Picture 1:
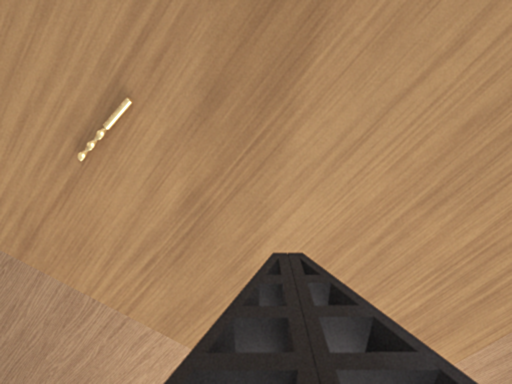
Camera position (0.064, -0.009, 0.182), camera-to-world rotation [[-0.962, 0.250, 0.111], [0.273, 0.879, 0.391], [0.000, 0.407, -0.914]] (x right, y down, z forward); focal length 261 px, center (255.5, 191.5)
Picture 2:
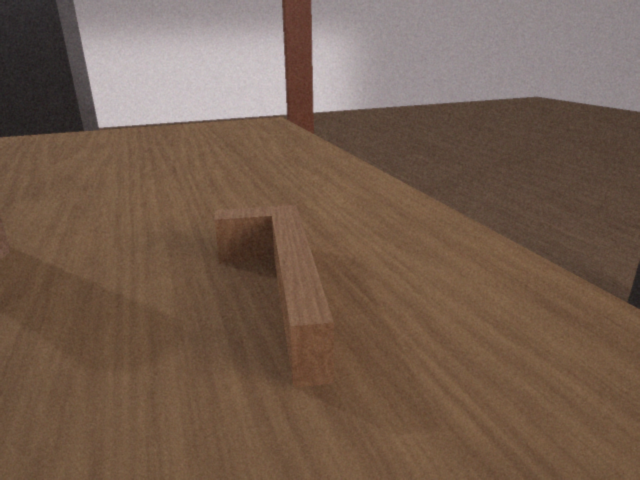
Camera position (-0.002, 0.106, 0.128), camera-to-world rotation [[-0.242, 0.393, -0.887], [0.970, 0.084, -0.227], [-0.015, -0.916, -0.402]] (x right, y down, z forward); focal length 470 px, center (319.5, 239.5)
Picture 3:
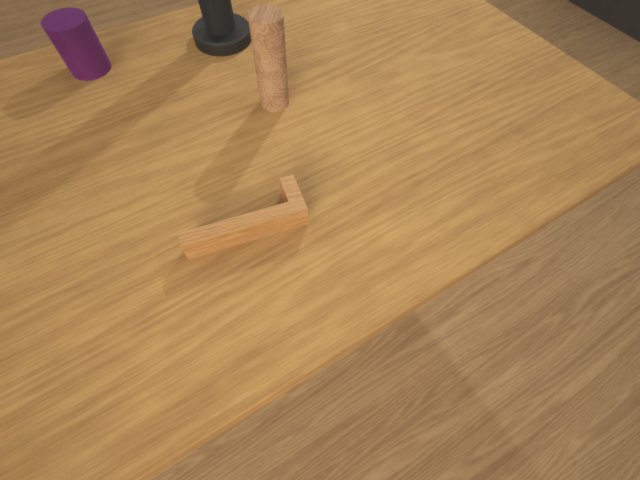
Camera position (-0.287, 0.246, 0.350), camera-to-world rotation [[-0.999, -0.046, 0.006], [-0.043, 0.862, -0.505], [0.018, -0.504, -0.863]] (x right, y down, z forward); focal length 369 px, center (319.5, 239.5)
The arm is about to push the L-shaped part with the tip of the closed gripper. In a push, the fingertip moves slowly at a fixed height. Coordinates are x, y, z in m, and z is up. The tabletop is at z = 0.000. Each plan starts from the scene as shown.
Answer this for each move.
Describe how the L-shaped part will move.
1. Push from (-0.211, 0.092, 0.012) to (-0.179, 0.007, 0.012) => It slides, and turns clockwise by about 45° (seen from above).
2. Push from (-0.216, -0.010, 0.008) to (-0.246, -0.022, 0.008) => It slides, and turns clockwise by about 10° (seen from above).
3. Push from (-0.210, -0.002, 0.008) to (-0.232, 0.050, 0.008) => It slides, and turns clockwise by about 30° (seen from above).
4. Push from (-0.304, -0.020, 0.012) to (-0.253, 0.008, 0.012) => It slides along with almost no turn.
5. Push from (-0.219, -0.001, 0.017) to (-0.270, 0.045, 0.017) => It slides, and turns clockwise by about 35° (seen from above).
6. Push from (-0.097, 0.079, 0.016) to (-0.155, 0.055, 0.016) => It slides along with almost no turn.
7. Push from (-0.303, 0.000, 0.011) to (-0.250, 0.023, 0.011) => It slides along with almost no turn.
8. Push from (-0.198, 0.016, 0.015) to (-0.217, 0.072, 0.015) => It slides, and turns counterclockwise by about 35° (seen from above).
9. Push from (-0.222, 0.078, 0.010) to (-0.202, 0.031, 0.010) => It slides, and turns clockwise by about 25° (seen from above).
